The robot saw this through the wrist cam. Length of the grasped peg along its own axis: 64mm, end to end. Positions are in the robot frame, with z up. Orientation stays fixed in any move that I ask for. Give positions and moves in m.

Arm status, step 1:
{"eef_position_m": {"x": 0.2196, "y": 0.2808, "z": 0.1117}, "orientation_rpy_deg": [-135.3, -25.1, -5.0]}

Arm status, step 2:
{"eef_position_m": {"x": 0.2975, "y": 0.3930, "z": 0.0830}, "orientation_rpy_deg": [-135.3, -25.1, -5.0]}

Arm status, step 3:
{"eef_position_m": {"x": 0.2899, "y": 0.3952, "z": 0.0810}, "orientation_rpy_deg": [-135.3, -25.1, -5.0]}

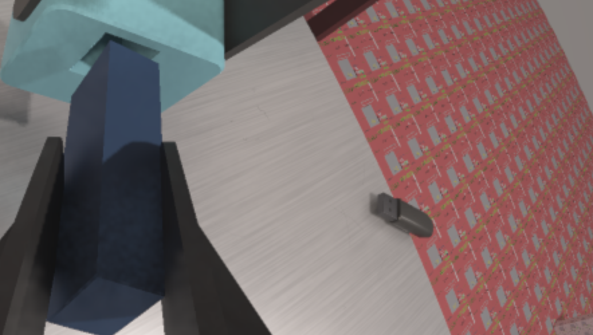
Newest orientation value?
[-135.3, -25.1, -5.0]

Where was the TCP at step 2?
{"x": 0.2975, "y": 0.3930, "z": 0.0830}

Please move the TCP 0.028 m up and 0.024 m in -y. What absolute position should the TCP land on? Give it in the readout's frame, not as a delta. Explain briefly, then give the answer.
Now at {"x": 0.2899, "y": 0.3952, "z": 0.0810}
Move by {"x": 0.0000, "y": -0.0240, "z": 0.0280}
x: 0.2899 + 0.0000 = 0.2899
y: 0.3952 - 0.0240 = 0.3712
z: 0.0810 + 0.0280 = 0.1090
Final answer: {"x": 0.2899, "y": 0.3712, "z": 0.1090}
